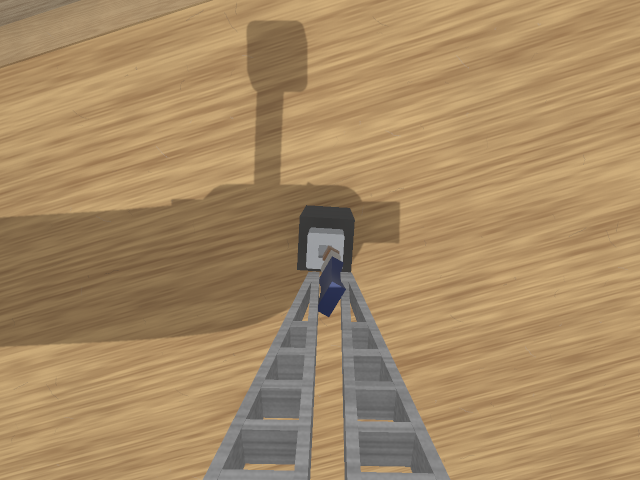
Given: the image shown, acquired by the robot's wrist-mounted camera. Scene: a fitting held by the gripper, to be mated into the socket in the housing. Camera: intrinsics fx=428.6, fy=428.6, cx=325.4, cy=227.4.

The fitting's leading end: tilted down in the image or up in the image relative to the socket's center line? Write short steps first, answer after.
Leading end at (330, 252)
50 mm back along its center line: (330, 293)
If it were straight, that would be at (330, 284)
The difference has a component of 8.7 px down in the image
At about 2.95 px/mm, that's 8.7 / 2.95 = 2.9 mm
Its back end leans asin(2.9 / 50) = 3° that way, so its leading end points up in the image
=> up
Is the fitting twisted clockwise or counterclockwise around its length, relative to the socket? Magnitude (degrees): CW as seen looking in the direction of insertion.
clockwise, 26 deg
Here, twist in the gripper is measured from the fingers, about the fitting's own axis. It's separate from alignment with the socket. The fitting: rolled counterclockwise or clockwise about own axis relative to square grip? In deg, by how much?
clockwise, 29 deg
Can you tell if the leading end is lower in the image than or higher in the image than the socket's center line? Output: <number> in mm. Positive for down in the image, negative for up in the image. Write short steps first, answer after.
Leading end at (330, 252), socket at (325, 251)
Gap along the axis ≈ 10.6 mm
Pushed straight in, it lands at (330, 248)
Its miss has a component of 3.5 px up in the image
Scale that way ≈ 2.1 px/mm
Offset = 3.5 / 2.1 = 1.7 mm
=> -1.7
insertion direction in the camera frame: [0.01, -0.15, 0.99]
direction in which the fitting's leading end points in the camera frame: [0.01, -0.21, 0.98]
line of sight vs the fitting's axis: 15 deg
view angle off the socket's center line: 12 deg
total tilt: 3 deg
